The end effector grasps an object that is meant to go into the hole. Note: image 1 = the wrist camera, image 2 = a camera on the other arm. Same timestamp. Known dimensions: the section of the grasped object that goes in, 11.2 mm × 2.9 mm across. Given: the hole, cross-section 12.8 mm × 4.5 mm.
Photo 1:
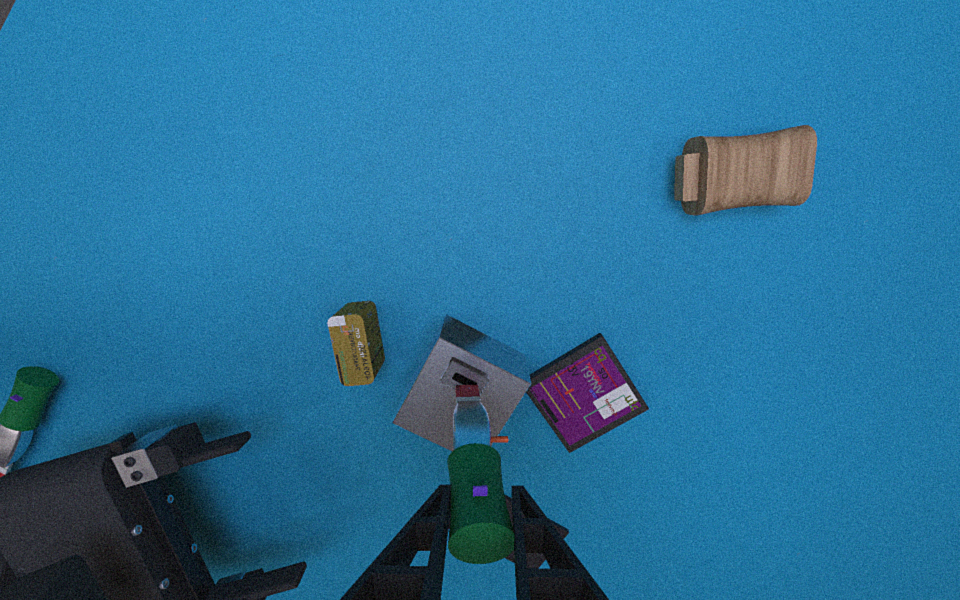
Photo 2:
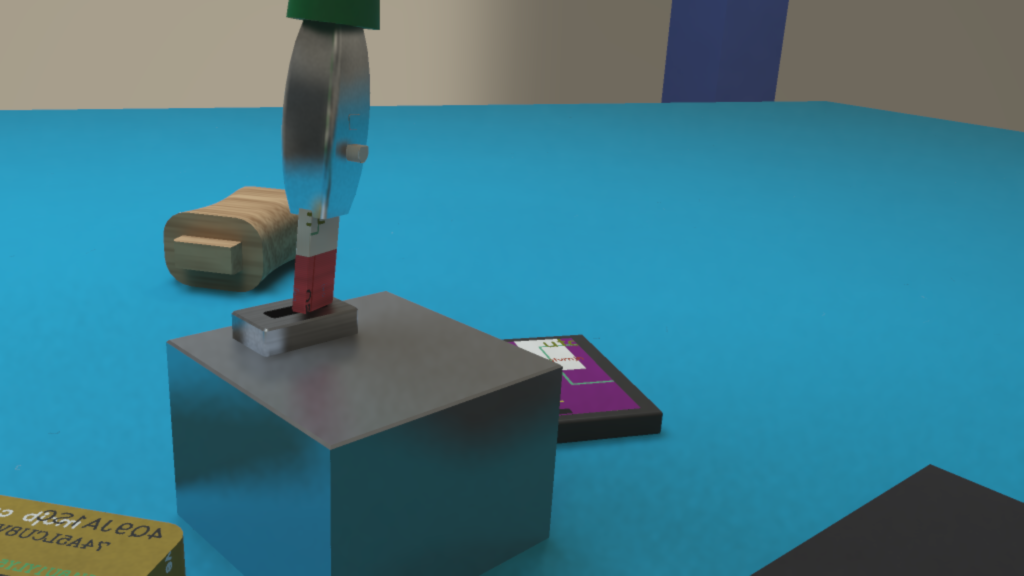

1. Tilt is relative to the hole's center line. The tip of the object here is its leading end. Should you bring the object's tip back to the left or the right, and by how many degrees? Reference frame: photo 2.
The right, 5°

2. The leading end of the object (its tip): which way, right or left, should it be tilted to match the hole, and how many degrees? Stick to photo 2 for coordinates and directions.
Right, 5°

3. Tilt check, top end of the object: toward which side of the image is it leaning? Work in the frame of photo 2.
Right

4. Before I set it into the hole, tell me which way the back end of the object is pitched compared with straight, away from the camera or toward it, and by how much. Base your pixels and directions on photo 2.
Away from the camera by 3°

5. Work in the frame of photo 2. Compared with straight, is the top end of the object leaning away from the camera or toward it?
Away

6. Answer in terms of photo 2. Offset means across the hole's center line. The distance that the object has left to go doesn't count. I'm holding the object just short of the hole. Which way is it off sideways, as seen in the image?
Right.

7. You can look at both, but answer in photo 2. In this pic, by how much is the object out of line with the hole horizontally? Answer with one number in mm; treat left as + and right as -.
-3.3 mm

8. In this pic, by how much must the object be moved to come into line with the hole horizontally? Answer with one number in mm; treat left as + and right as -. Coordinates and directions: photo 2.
+3.3 mm
